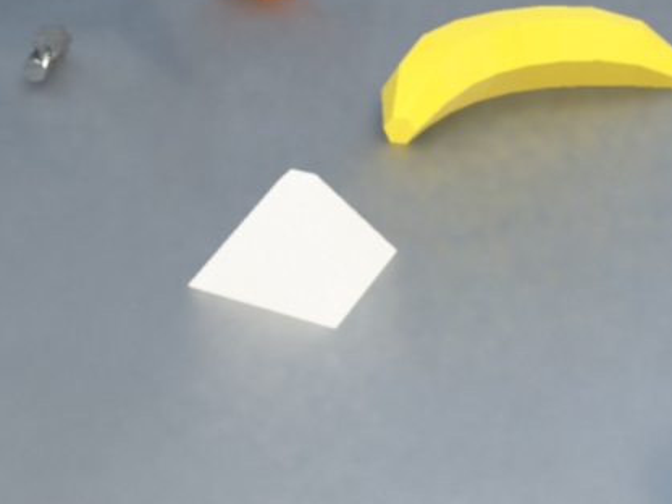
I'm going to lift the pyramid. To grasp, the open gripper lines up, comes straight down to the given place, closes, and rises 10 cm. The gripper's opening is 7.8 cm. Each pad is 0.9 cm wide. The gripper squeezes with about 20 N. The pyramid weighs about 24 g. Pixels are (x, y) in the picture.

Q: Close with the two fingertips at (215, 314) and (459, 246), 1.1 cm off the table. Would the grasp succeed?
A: No
